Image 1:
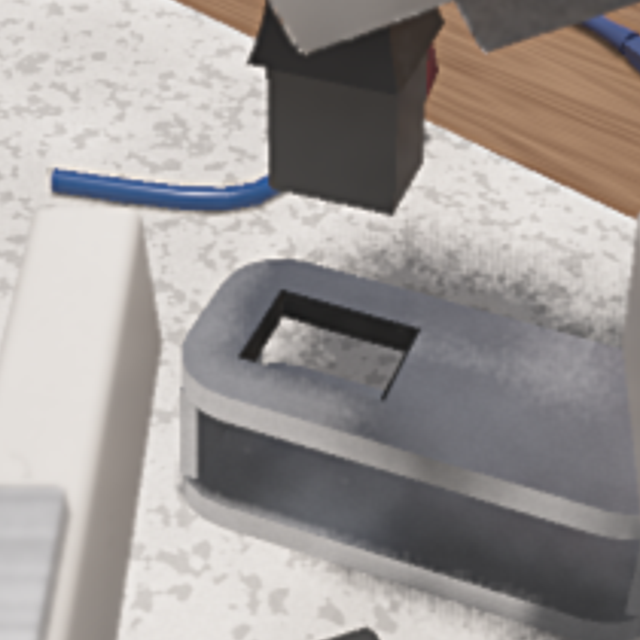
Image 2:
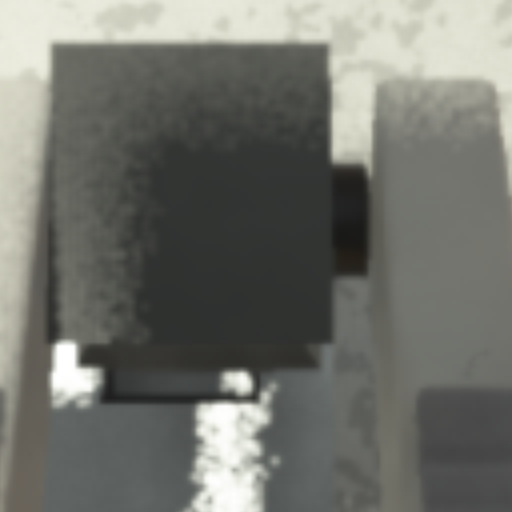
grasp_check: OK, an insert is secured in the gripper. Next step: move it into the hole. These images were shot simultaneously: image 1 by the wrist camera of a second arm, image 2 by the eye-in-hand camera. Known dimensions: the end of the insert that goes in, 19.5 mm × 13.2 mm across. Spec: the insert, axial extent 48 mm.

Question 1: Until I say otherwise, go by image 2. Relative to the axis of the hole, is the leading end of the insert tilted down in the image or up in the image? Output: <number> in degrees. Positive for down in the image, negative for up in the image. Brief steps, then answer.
Leading end at (206, 272)
30 mm back along its center line: (196, 226)
If it were straight, that would be at (198, 246)
The difference has a component of 20.2 px up in the image
At about 12.31 px/mm, that's 20.2 / 12.31 = 1.6 mm
Its top leans asin(1.6 / 30) = 3° that way, so its leading end points down in the image
=> 3
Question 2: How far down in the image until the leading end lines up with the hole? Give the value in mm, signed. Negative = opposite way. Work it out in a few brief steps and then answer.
Leading end at (206, 272), hole at (181, 295)
Gap along the axis ≈ 29.3 mm
Pushed straight in, it lands at (211, 291)
Its miss has a component of 3.9 px up in the image
Scale that way ≈ 8.95 px/mm
Offset = 3.9 / 8.95 = 0.4 mm
=> 0.4
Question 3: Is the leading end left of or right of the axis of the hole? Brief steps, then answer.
Leading end at (206, 272), hole at (181, 295)
Gap along the axis ≈ 29.3 mm
Pushed straight in, it lands at (211, 291)
Its miss has a component of 30.7 px right
Scale that way ≈ 8.84 px/mm
Offset = 30.7 / 8.84 = 3.5 mm
=> right
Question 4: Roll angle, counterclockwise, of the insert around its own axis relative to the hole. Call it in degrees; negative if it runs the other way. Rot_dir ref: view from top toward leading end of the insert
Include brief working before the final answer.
Across its leading end, its midline runs from (142, 272) to (270, 272)
Matched to the hole, that would run from (142, 272) to (270, 272)
So it's rolled about 0°
=> 0
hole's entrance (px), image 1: (330, 342)
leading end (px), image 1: (346, 179)
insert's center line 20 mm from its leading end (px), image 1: (347, 64)
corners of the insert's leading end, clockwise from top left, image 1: (304, 144), (419, 169), (392, 216), (272, 189)
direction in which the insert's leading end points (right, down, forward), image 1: [-0.03, 0.83, 0.55]
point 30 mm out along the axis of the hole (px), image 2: (170, 276)
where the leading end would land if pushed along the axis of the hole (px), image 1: (336, 328)
